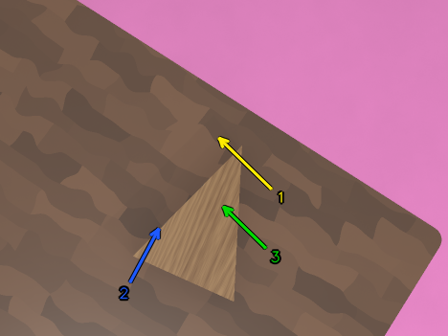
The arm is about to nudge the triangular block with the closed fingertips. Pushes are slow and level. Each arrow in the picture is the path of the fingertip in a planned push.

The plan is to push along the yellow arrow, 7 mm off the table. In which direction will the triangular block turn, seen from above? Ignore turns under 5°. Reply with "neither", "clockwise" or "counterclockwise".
counterclockwise
